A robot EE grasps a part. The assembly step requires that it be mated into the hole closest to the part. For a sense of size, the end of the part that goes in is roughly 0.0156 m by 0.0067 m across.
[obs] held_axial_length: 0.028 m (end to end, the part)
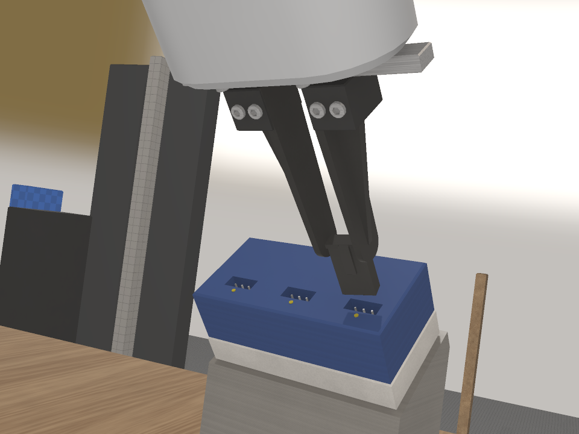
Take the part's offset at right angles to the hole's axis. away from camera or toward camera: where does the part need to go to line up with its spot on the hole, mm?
toward camera, 2.3 mm
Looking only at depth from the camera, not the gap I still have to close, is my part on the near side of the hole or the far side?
It's on the far side.
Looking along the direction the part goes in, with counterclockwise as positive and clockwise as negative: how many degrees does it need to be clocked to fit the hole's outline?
-10°
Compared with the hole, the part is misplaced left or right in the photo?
Right
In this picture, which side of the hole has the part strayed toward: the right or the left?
It has strayed toward the right.
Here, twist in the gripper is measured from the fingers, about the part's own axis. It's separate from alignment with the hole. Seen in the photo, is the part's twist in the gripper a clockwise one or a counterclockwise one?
It's a counterclockwise twist.
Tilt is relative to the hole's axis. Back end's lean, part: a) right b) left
b
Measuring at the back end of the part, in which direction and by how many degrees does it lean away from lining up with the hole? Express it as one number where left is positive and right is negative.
+3°
